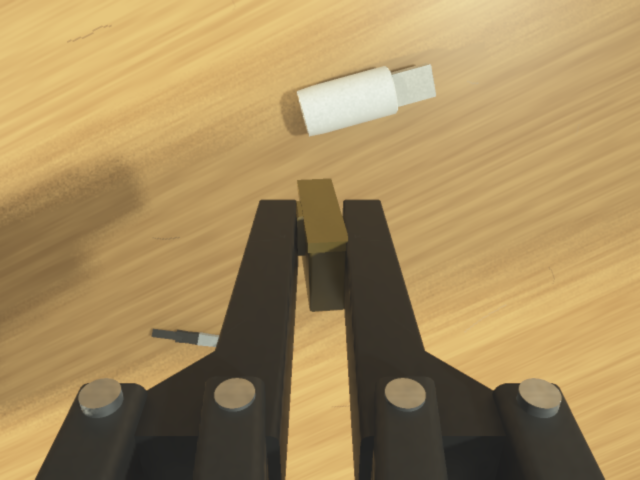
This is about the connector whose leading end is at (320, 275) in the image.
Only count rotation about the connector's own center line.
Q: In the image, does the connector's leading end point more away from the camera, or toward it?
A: Away
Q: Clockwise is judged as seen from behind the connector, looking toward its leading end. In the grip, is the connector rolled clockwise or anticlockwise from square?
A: Anticlockwise
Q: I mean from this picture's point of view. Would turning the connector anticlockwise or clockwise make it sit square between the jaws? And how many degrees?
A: Clockwise, 6 degrees
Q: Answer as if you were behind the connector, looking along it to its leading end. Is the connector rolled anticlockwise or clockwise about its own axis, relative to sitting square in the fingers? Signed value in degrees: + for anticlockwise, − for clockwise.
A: 6
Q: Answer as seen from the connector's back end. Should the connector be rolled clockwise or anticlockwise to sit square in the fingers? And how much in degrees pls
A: Clockwise, 6 degrees
